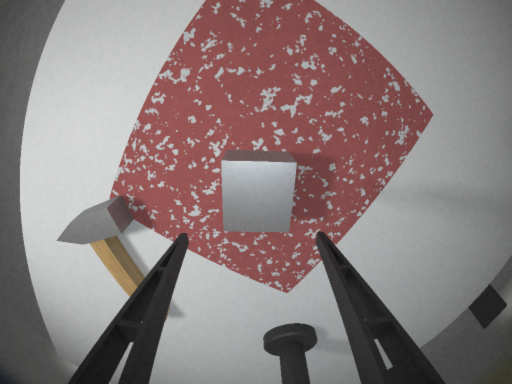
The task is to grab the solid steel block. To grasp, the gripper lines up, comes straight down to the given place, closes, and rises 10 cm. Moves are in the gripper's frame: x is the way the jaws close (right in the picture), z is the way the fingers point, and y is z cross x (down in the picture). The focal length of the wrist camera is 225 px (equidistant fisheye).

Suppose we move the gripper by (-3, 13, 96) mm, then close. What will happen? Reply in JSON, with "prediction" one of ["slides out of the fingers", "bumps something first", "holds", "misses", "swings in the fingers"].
{"prediction": "bumps something first"}

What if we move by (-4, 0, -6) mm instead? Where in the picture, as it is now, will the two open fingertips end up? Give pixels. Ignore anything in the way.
(176, 245) and (311, 245)

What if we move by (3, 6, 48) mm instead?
(210, 204) and (301, 203)
